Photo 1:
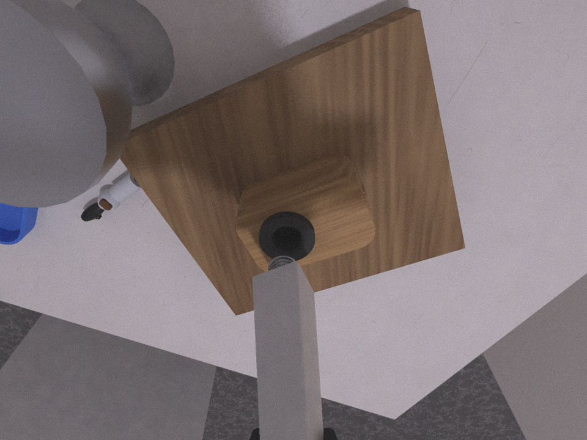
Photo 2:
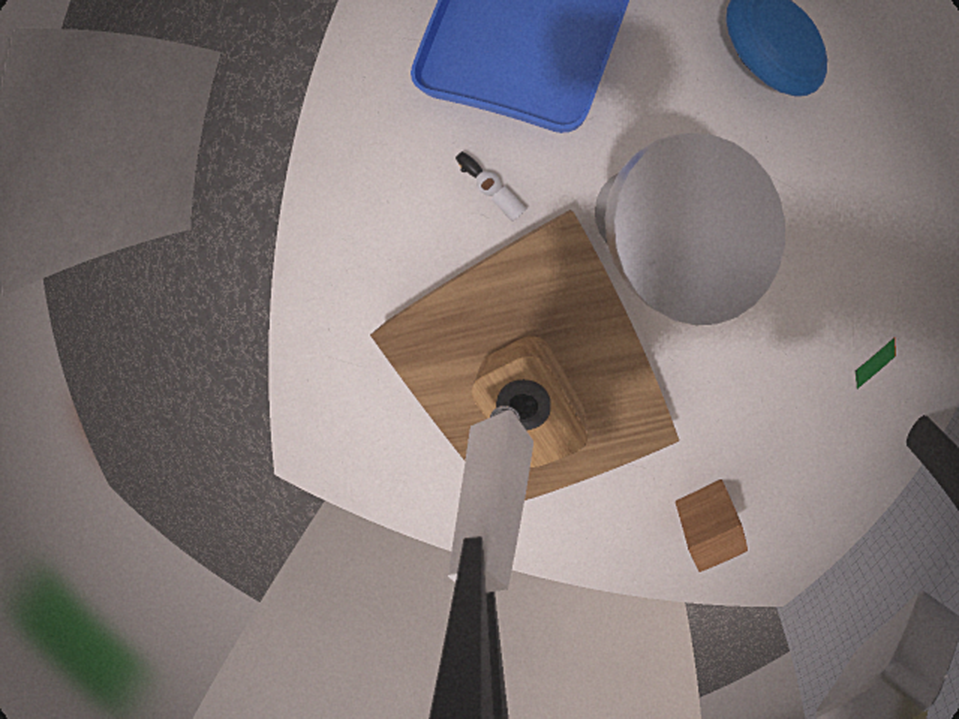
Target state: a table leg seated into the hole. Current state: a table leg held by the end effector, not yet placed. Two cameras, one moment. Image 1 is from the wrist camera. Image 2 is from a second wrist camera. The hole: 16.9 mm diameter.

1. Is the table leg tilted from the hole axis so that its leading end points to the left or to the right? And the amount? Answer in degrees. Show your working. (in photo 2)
Leading end at (504, 417)
50 mm back along its center line: (494, 486)
If it were straight, that would be at (491, 482)
The difference has a component of 3.7 px to the right
At about 2.34 px/mm, that's 3.7 / 2.34 = 1.6 mm
Its back end leans asin(1.6 / 50) = 2° that way, so its leading end points to the left
Answer: left, 2°
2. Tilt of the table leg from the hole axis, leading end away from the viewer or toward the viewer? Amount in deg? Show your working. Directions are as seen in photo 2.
Leading end at (504, 417)
50 mm back along its center line: (494, 486)
If it were straight, that would be at (491, 482)
The difference has a component of 4.5 px away from the viewer
At about 1.62 px/mm, that's 4.5 / 1.62 = 2.8 mm
Its back end leans asin(2.8 / 50) = 3° that way, so its leading end points toward the viewer
Answer: toward, 3°
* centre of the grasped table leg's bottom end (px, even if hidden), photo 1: (282, 266)
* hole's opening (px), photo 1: (286, 240)
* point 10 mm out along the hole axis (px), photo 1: (286, 252)
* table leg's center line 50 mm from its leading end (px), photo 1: (287, 343)
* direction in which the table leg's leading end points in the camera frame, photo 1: [-0.06, -0.54, 0.84]
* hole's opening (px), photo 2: (523, 408)
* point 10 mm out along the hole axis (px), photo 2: (521, 418)
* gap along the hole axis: 11.2 mm
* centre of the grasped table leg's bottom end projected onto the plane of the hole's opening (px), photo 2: (507, 405)
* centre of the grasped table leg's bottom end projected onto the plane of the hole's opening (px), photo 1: (283, 252)
